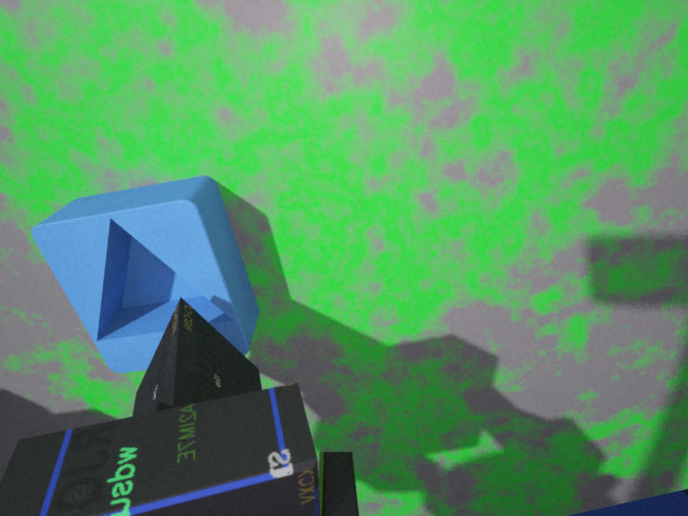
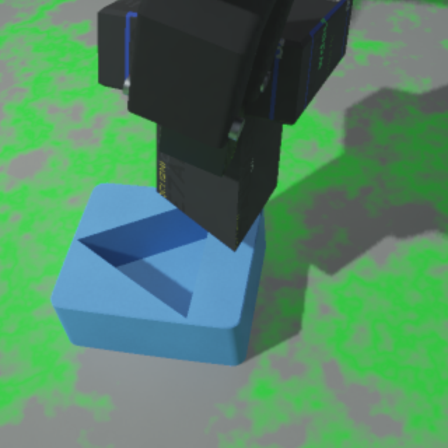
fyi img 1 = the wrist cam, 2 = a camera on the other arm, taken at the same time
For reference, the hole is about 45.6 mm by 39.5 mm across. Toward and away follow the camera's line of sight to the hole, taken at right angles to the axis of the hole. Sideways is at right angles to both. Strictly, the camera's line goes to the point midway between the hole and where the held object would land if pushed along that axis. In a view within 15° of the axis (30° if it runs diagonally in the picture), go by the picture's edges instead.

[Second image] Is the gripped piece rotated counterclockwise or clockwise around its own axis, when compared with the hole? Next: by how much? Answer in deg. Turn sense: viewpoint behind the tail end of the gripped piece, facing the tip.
10 deg clockwise
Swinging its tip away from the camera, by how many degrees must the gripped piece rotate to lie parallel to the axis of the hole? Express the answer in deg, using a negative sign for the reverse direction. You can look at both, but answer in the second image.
13
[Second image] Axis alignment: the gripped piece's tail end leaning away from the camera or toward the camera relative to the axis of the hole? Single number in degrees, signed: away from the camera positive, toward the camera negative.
13
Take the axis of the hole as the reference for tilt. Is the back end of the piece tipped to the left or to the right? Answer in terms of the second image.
right
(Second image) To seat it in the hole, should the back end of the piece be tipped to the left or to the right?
left
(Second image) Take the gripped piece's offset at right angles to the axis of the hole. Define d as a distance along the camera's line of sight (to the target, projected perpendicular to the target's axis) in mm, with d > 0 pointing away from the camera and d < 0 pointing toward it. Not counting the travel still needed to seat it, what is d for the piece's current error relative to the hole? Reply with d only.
3.6
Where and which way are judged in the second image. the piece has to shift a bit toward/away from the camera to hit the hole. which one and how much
toward, 3.6 mm
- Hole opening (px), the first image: [148, 297]
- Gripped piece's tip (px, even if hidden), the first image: [193, 352]
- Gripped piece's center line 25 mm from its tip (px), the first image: [192, 416]
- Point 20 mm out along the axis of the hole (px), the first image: [118, 340]
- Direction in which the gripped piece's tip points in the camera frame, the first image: [-0.27, -0.48, 0.83]
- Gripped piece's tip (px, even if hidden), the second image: [222, 211]
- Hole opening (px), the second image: [159, 248]
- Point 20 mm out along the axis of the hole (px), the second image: [148, 202]
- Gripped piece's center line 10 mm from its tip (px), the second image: [223, 182]
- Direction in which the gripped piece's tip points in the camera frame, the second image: [-0.14, 0.84, 0.52]
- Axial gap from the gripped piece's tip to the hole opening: 6.9 mm
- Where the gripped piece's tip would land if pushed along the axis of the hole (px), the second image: [224, 227]
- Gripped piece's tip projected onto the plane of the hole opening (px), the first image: [200, 337]
